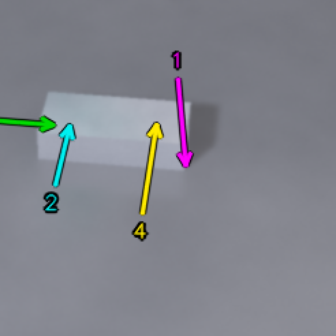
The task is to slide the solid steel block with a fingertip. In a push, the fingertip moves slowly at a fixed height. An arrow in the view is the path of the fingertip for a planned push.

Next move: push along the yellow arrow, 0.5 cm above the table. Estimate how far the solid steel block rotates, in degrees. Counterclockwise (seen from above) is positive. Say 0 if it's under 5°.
50
